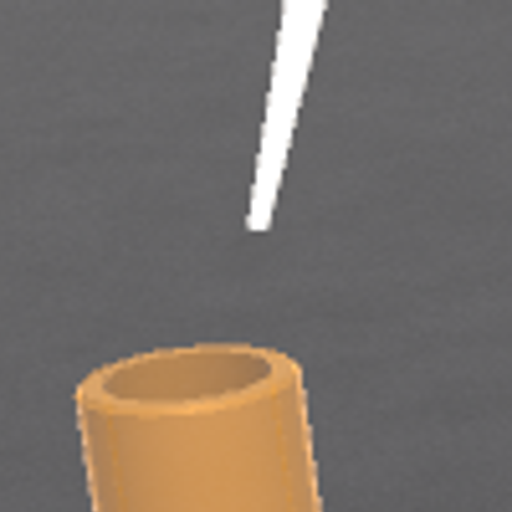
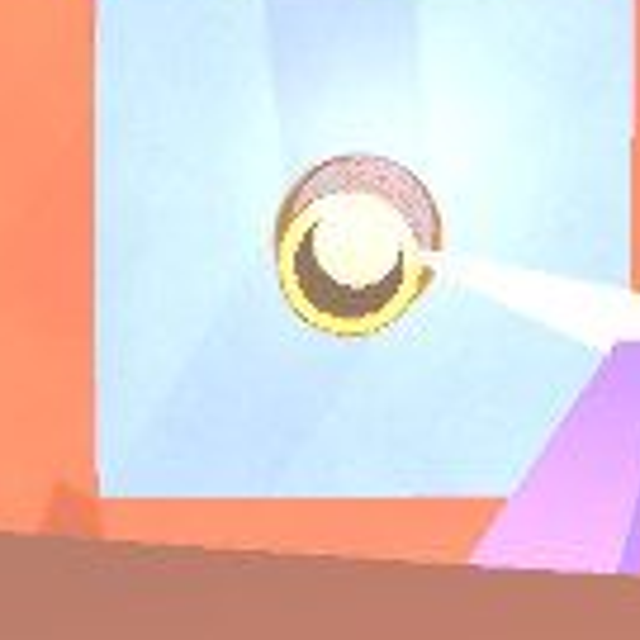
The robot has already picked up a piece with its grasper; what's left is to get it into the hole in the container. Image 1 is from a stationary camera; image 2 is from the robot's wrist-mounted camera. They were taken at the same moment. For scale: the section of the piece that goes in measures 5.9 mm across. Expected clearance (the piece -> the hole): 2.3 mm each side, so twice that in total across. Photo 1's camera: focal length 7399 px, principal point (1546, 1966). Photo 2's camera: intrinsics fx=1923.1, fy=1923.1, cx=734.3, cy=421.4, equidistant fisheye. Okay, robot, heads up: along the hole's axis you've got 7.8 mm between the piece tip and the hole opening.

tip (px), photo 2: (419, 254)
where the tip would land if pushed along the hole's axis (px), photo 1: (274, 352)

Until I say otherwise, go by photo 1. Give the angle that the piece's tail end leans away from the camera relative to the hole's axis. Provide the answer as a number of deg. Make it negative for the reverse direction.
3
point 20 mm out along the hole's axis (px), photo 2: (346, 274)

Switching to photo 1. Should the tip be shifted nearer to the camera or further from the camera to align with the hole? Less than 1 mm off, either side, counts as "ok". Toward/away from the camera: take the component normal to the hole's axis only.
nearer

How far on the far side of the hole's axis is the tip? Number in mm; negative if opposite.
3
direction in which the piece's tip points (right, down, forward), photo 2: [-0.50, -0.20, 0.84]
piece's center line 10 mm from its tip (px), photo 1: (290, 69)
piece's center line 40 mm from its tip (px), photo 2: (617, 321)
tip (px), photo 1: (257, 228)

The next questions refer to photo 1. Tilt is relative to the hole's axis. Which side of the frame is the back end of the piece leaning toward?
Right
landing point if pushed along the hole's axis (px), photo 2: (417, 251)

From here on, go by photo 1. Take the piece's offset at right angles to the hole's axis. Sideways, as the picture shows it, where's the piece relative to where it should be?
Too far right
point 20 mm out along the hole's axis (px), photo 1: (138, 53)
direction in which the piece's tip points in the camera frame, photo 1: [-0.27, 0.89, 0.36]
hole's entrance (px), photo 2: (349, 263)
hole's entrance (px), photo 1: (187, 376)

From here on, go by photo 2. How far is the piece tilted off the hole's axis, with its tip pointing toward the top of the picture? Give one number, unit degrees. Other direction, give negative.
5

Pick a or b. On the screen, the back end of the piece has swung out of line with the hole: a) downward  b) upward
a

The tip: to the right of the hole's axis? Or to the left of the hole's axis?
right
